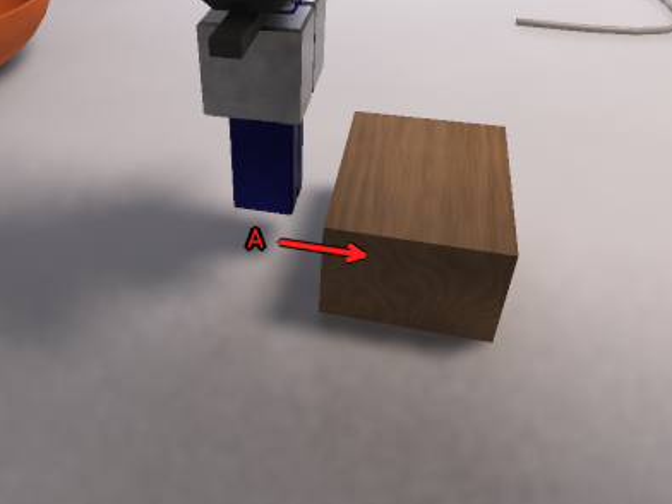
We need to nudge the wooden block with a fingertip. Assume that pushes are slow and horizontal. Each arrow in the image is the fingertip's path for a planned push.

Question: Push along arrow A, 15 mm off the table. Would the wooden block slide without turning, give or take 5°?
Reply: No.
